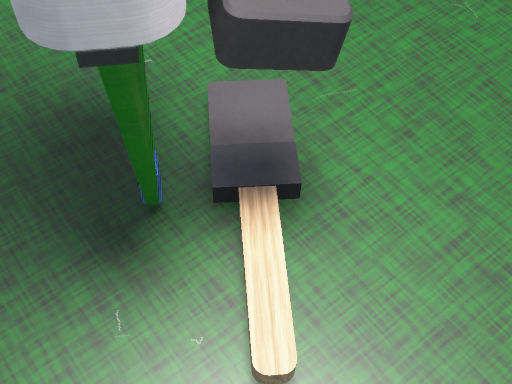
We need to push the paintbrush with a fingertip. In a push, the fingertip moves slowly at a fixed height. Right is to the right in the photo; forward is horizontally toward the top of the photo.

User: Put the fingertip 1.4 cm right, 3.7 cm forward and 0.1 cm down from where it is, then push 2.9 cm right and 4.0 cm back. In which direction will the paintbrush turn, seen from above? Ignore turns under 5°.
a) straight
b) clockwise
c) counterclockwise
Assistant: a
